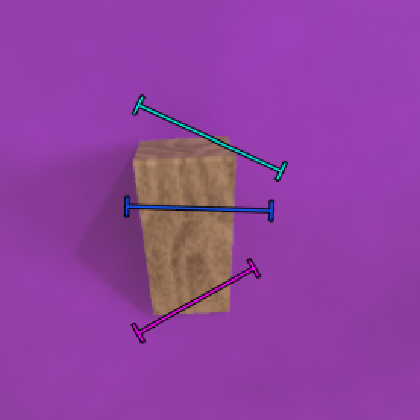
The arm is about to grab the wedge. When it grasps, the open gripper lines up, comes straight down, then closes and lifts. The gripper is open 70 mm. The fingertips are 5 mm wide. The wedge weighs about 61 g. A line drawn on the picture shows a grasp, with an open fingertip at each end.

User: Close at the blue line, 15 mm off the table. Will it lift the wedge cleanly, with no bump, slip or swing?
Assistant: Yes.
